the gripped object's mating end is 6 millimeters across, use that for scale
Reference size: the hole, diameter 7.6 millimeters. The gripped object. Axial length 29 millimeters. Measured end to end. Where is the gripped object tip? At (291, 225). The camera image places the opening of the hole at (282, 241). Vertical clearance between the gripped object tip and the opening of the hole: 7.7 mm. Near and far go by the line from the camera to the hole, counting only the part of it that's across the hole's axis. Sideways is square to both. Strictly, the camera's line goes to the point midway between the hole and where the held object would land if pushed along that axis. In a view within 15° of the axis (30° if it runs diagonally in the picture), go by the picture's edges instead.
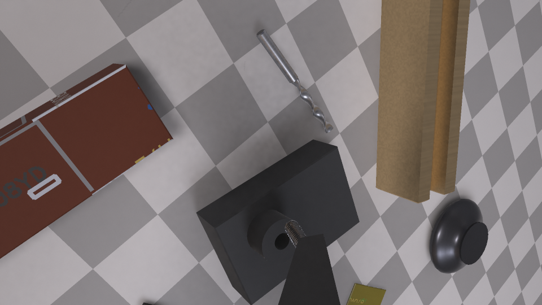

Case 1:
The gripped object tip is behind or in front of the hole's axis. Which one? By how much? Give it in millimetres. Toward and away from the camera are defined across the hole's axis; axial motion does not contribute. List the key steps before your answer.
Tip at (291, 225), hole at (282, 241)
Gap along the axis ≈ 7.7 mm
Pushed straight in, it lands at (280, 219)
Its miss has a component of 12.9 px toward the viewer
Scale that way ≈ 1.8 px/mm
Offset = 12.9 / 1.8 = 7.2 mm
Final answer: In front, 7.2 mm
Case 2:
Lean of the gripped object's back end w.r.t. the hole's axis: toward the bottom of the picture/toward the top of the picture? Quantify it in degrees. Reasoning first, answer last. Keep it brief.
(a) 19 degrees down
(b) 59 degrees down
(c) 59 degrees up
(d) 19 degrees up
Tip at (291, 225)
10 mm back along its center line: (300, 241)
If it were straight, that would be at (305, 234)
The difference has a component of 8.3 px toward the bottom of the picture
At about 2.61 px/mm, that's 8.3 / 2.61 = 3.2 mm
Its back end leans asin(3.2 / 10) = 19° that way, so its tip points toward the top of the picture
Final answer: a
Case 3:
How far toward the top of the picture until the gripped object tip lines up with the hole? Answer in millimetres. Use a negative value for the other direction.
-7.4
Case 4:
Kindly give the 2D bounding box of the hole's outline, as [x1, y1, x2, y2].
[274, 233, 289, 249]
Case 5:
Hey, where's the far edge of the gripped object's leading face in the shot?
(295, 228)
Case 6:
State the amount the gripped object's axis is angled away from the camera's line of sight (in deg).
43 degrees
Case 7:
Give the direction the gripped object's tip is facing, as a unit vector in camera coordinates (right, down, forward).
[-0.32, -0.44, 0.84]
